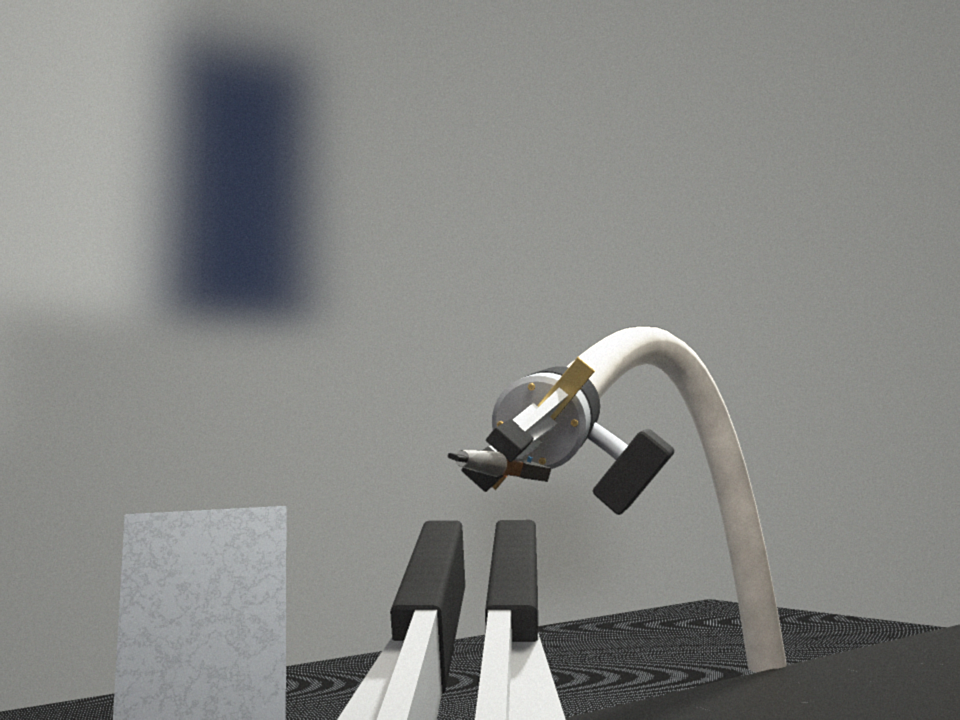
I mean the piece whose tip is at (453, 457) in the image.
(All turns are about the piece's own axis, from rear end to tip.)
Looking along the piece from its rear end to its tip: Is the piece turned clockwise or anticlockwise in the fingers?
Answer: Clockwise
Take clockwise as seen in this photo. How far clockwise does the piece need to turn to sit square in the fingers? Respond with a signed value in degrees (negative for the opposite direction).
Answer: 26
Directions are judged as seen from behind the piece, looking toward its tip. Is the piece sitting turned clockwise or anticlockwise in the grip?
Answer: Clockwise
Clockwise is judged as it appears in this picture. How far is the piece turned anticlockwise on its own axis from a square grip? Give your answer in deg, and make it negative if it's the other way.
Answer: 26
